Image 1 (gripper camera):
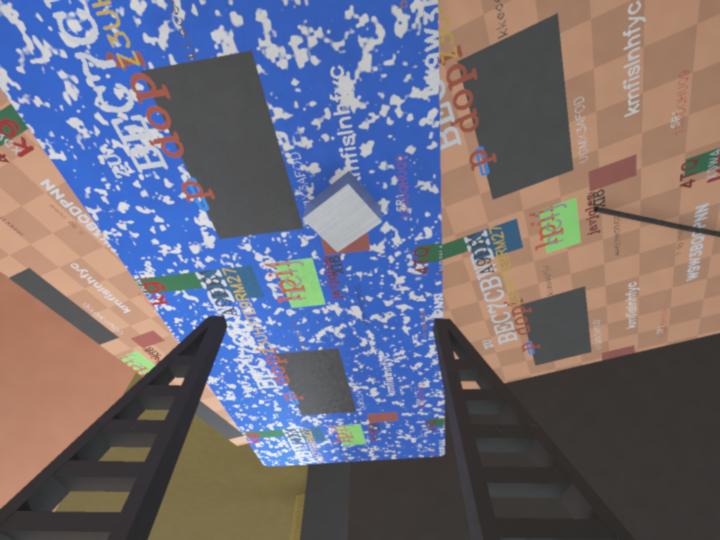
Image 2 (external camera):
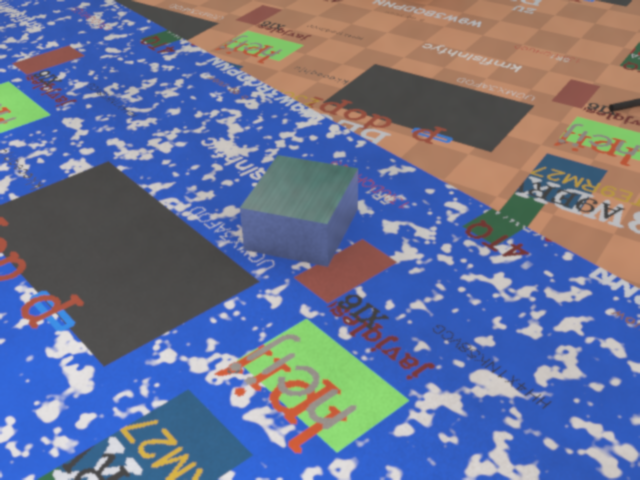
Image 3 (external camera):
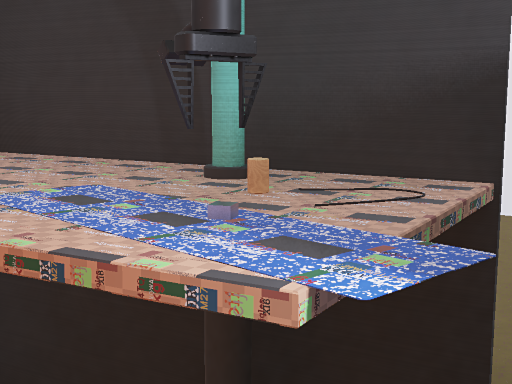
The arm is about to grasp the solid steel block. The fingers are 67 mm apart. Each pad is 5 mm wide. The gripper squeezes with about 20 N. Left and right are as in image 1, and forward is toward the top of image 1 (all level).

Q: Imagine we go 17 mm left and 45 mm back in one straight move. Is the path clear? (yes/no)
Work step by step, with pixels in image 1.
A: Path of the gripper's tip: [329, 322] to [293, 399]
Height above the table: 105 mm to 105 mm
Nothing is in the way.
Answer: yes
